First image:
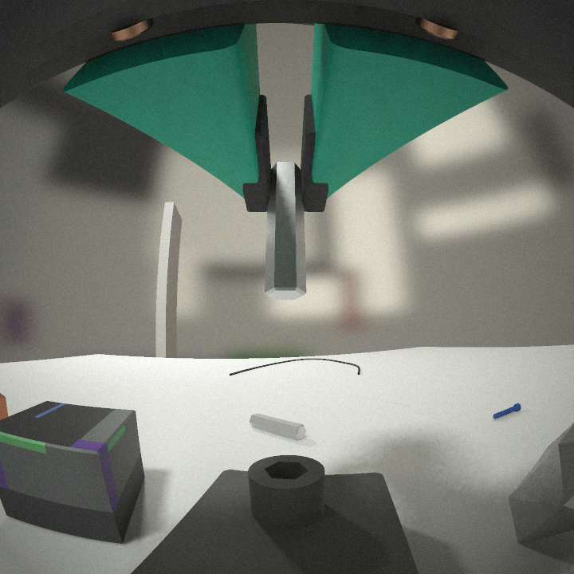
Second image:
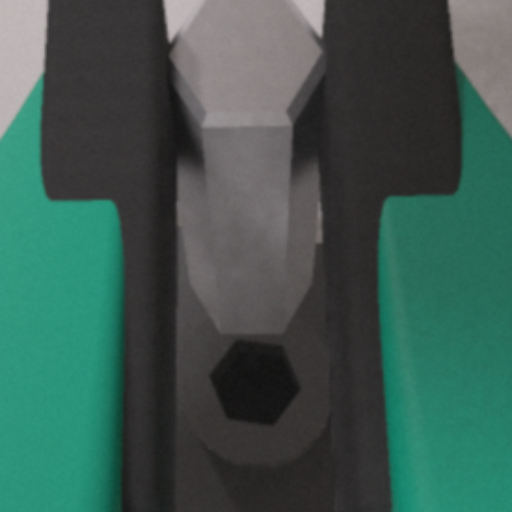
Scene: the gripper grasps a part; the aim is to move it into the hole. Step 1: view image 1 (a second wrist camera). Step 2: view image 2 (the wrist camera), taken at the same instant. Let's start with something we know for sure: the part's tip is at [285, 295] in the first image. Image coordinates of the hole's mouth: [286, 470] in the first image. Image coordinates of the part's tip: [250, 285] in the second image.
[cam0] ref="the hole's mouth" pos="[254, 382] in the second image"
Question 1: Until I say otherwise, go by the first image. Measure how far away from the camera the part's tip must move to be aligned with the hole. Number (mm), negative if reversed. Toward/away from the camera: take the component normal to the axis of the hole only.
-3.1
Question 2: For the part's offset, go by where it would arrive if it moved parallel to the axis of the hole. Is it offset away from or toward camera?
Away
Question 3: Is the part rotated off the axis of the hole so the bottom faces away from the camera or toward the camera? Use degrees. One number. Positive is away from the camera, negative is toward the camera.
-9
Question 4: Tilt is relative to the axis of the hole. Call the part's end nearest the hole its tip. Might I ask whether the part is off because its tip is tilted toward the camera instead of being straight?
Yes
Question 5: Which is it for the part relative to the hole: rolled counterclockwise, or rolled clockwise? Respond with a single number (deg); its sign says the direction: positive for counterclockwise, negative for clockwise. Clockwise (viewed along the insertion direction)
+8
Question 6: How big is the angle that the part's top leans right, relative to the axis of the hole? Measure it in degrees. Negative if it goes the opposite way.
+1
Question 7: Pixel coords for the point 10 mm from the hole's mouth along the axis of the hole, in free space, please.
[285, 427]
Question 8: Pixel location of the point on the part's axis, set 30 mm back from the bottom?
[285, 182]
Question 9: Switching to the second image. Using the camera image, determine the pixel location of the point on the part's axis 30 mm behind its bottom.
[246, 95]
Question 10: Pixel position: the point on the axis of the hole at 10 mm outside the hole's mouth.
[251, 370]
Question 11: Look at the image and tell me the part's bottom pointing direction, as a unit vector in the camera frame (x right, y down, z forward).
[0.12, 0.45, 0.88]
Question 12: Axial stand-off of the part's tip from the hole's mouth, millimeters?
37.2 mm
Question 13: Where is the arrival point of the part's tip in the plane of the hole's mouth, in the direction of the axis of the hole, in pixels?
[261, 351]
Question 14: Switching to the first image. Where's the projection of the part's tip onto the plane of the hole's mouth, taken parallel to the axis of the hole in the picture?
[289, 463]
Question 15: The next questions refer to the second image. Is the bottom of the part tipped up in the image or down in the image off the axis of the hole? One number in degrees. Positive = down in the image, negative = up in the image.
+9
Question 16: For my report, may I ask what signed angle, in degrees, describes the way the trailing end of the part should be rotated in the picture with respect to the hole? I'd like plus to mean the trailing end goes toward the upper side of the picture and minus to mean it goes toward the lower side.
-9°
